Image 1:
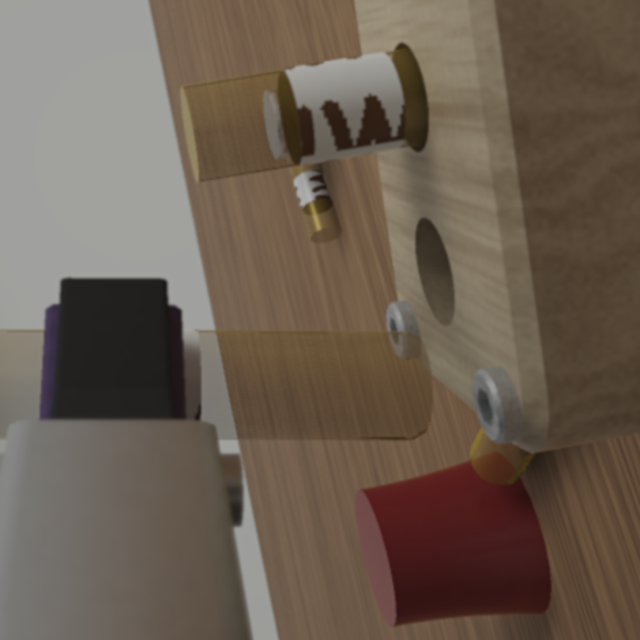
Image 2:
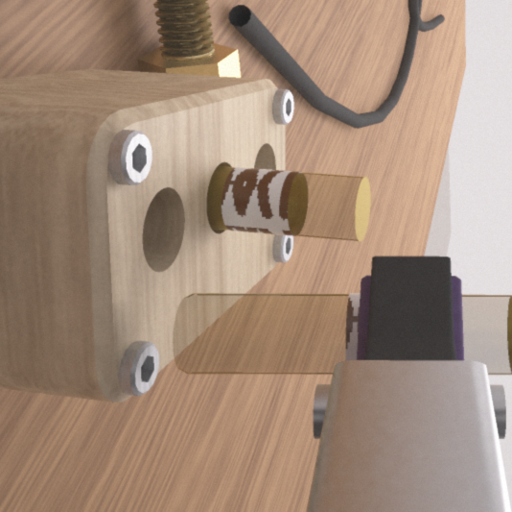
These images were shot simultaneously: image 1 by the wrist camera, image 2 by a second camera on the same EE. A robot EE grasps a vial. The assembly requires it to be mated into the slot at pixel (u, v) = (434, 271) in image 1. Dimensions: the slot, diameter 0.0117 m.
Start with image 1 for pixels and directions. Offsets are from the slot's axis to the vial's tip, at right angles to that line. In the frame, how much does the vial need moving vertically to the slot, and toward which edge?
10.8 mm, toward the top edge

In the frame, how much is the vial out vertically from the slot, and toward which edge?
10.8 mm, toward the bottom edge

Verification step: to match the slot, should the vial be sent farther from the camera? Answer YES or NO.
YES

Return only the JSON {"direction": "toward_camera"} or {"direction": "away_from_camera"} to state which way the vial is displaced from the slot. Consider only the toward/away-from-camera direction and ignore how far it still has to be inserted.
{"direction": "toward_camera"}

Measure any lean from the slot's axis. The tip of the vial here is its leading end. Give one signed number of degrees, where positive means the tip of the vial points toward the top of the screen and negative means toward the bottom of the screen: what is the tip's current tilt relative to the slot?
-10

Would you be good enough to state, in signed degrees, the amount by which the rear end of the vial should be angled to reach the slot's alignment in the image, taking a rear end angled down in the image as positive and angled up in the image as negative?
+10°
